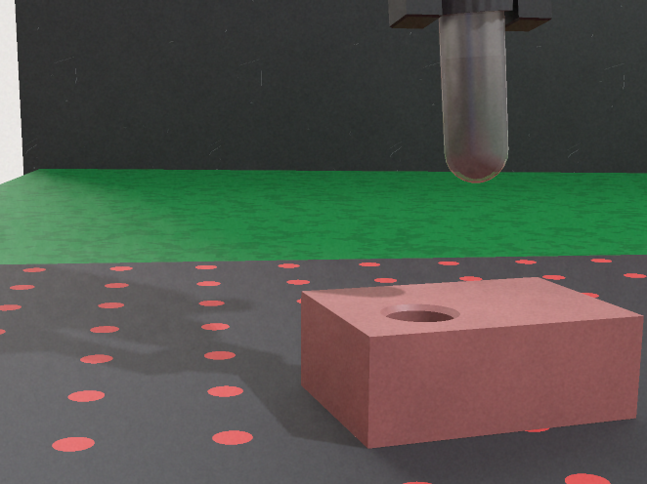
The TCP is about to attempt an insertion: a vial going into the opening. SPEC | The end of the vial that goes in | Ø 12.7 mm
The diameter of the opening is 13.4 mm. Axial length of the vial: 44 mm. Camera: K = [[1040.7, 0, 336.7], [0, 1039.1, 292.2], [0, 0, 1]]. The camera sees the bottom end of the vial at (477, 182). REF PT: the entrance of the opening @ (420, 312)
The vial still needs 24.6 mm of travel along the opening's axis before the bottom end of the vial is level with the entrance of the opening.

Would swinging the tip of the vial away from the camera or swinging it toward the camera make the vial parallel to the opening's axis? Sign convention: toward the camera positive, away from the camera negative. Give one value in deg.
1
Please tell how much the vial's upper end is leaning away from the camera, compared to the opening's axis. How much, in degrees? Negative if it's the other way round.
-1
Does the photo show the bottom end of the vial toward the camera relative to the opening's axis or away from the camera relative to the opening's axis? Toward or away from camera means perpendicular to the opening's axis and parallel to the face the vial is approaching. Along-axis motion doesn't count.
away
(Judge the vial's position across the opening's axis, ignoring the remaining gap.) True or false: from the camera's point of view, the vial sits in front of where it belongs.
False
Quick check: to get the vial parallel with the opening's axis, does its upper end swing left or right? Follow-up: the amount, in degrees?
right, 4 deg
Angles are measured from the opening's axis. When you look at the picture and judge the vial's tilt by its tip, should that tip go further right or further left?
The tip should go further left.
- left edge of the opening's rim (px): (385, 311)
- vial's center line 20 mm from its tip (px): (473, 80)
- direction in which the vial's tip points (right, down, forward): [0.07, 0.97, 0.22]
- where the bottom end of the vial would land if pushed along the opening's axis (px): (472, 301)
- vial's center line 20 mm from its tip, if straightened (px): (481, 80)
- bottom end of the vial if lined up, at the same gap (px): (423, 187)
